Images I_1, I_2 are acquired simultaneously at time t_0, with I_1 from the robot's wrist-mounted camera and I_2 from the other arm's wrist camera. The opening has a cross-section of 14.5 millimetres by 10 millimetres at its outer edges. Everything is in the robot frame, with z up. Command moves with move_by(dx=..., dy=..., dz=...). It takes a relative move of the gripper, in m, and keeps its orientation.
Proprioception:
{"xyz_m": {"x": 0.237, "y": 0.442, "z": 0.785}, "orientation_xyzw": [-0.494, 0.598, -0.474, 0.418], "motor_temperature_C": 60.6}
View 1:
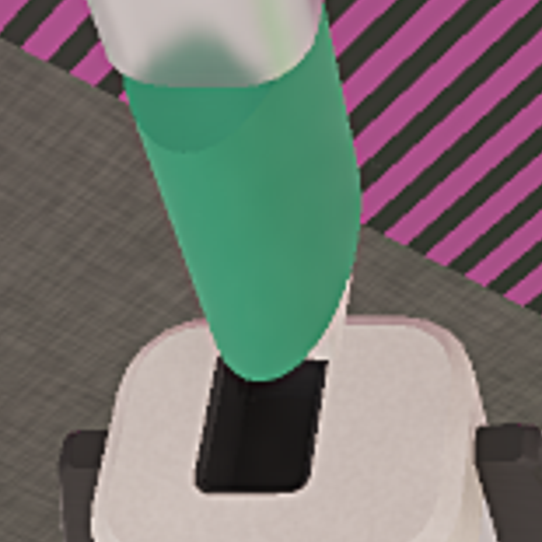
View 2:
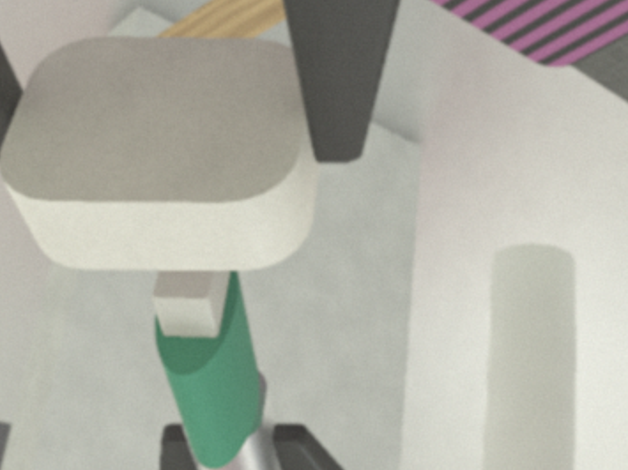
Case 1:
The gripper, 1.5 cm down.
move_by(dx=0.000, dy=0.000, dz=-0.015)
